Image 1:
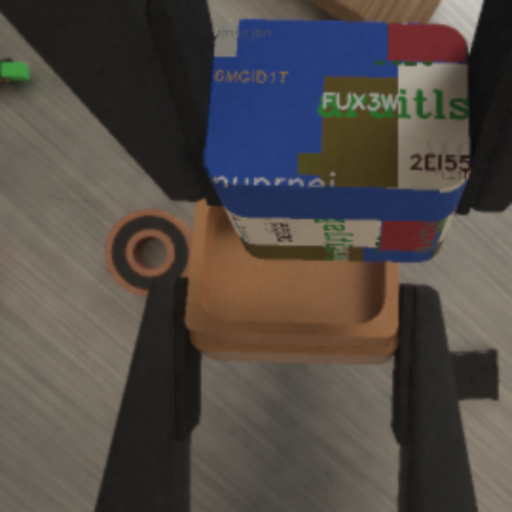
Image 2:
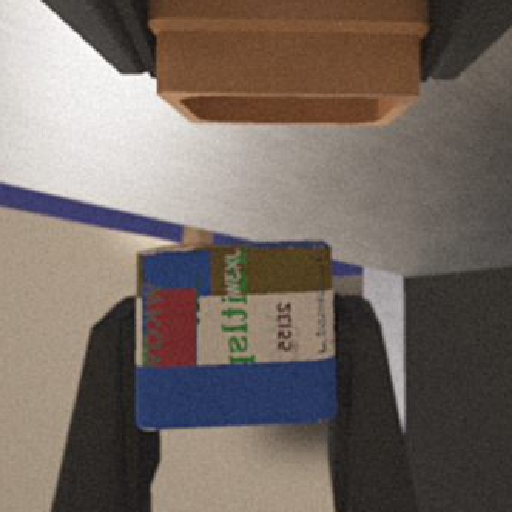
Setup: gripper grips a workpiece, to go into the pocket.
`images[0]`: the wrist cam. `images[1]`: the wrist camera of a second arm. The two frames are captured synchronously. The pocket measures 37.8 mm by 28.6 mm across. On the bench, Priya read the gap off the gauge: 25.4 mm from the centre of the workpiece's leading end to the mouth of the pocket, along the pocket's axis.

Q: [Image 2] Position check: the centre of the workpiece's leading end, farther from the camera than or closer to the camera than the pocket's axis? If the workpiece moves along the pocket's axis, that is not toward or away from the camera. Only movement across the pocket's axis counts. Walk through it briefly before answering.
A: Image 2: leading end at (239, 245), pocket at (289, 111)
Image 1: leading end at (342, 194), pocket at (295, 256)
Let g be the gap along the axis, d the offset away from image 2's camera, and s the offset to the right in image 2
s ≈ -9.3 mm
In image 2 it looks 25.4 mm out along the axis: 0.98 g + 0.17 d + 0.01 s = 25.4
In image 1 it looks 9.4 mm out along the axis: 0.35 g + 0.91 d + 0.22 s = 9.4
Solving: g = 25.5 mm, d = 2.8 mm
Answer: Farther

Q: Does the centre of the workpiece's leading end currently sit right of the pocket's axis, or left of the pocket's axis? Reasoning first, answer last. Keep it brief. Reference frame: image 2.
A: Leading end at (239, 245), pocket at (289, 111)
Gap along the axis ≈ 25.4 mm
Pushed straight in, it lands at (241, 113)
Its miss has a component of 48.4 px left
Scale that way ≈ 5.22 px/mm
Offset = 48.4 / 5.22 = 9.3 mm
Answer: Left

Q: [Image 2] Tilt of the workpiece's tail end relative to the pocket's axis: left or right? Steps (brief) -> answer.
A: Leading end at (239, 245)
20 mm back along its center line: (241, 353)
If it were straight, that would be at (238, 352)
The difference has a component of 3.5 px right
At about 5.39 px/mm, that's 3.5 / 5.39 = 0.6 mm
Its tail end leans asin(0.6 / 20) = 2° that way, so its leading end points left
Answer: Right
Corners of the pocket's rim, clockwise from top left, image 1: (209, 190), (386, 197), (385, 325), (197, 319)
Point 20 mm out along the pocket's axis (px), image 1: (289, 217)
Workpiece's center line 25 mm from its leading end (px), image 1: (340, 115)
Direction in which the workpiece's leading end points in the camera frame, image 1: [-0.01, 0.24, 0.97]
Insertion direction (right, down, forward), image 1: [-0.05, 0.26, 0.96]
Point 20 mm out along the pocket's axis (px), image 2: (288, 217)
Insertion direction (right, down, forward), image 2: [0.00, -1.00, 0.07]
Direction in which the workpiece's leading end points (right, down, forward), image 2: [-0.03, -0.99, 0.10]
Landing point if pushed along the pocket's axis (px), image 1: (340, 247)

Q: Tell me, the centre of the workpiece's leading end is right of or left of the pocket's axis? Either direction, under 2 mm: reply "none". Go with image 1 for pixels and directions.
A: Right

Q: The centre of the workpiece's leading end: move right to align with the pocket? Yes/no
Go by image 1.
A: No
